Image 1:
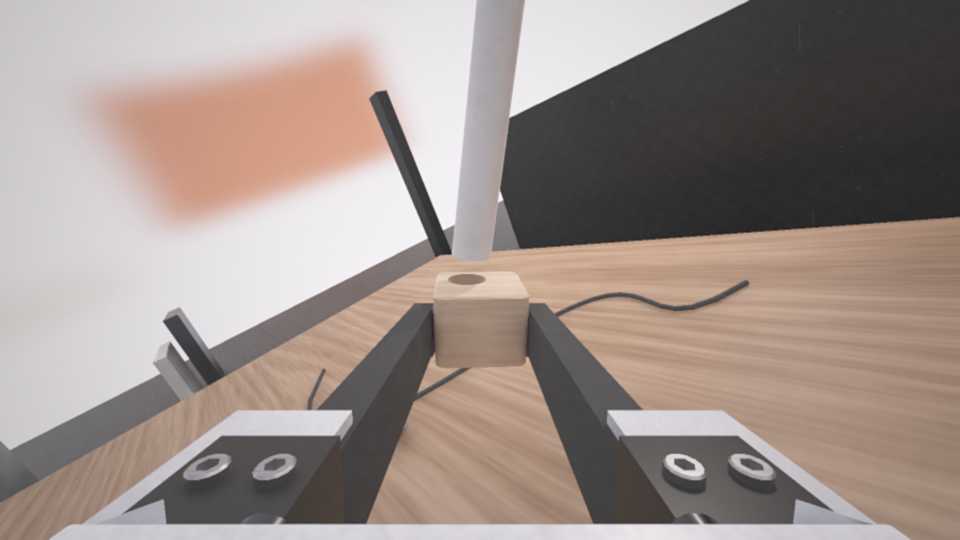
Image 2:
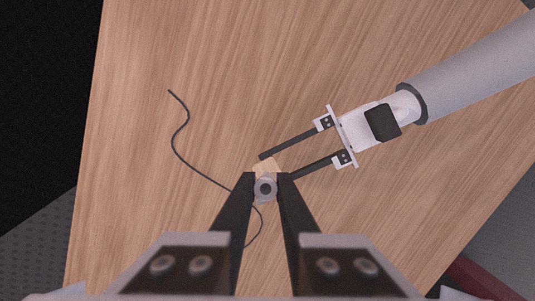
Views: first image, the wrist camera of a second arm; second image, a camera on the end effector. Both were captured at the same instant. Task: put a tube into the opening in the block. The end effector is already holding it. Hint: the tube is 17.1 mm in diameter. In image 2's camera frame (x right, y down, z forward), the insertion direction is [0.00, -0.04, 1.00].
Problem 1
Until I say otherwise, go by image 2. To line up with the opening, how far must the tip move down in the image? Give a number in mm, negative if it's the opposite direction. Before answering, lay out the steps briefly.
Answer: Tip at (266, 177), opening at (266, 177)
Gap along the axis ≈ 11.2 mm
Pushed straight in, it lands at (266, 176)
Its miss has a component of 1.4 px up in the image
Scale that way ≈ 0.66 px/mm
Offset = 1.4 / 0.66 = 2.1 mm
Answer: +2.1
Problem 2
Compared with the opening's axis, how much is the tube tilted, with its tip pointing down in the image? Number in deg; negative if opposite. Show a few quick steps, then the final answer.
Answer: Tip at (266, 177)
50 mm back along its center line: (266, 180)
If it were straight, that would be at (266, 185)
The difference has a component of 5.1 px up in the image
At about 0.85 px/mm, that's 5.1 / 0.85 = 6.0 mm
Its back end leans asin(6.0 / 50) = 7° that way, so its tip points down in the image
Answer: +7
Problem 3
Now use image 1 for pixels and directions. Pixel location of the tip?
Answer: (471, 255)
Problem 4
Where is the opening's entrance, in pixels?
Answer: (467, 279)
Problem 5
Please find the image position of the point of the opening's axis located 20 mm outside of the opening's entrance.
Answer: (467, 235)
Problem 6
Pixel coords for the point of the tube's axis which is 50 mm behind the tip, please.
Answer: (485, 133)
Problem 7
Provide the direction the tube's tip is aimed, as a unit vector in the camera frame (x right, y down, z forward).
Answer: [-0.12, 0.94, 0.31]
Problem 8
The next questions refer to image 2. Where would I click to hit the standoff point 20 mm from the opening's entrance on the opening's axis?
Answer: (266, 180)
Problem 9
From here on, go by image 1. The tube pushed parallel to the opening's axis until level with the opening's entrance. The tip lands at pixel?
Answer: (471, 279)
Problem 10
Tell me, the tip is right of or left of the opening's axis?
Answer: Right
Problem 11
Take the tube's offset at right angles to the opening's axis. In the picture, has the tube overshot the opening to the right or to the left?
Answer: It has overshot to the right.
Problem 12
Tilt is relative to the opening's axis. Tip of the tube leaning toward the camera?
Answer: No
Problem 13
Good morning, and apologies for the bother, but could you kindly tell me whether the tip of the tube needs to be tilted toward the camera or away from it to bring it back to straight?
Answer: Toward
